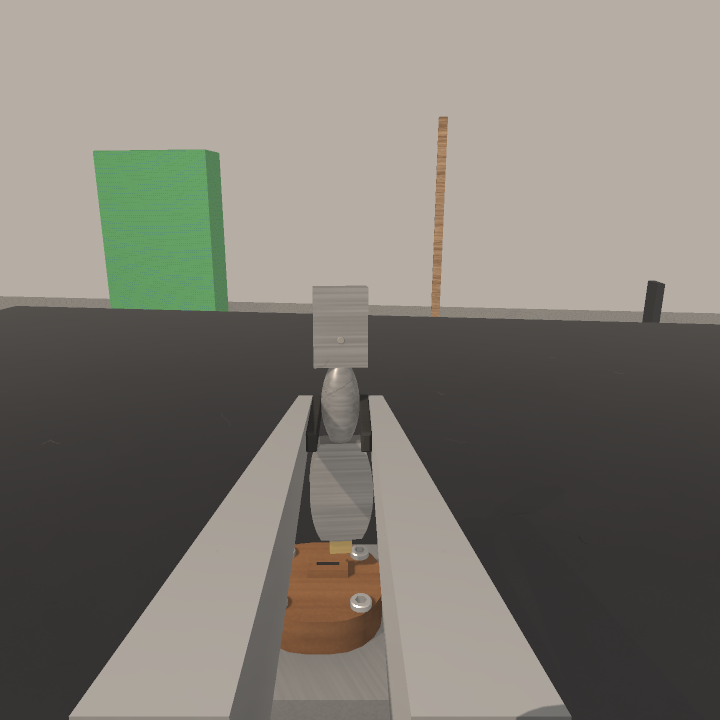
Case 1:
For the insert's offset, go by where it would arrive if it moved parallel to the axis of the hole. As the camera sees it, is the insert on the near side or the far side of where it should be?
the near side

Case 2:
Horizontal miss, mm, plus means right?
3.3 mm

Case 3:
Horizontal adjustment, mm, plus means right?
-3.3 mm

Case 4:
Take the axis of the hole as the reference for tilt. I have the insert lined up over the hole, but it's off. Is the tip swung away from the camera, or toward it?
Toward the camera.

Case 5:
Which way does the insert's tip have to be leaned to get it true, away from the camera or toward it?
Away

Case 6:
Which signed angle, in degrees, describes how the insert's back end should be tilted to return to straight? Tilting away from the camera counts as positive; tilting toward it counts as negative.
-2.6°
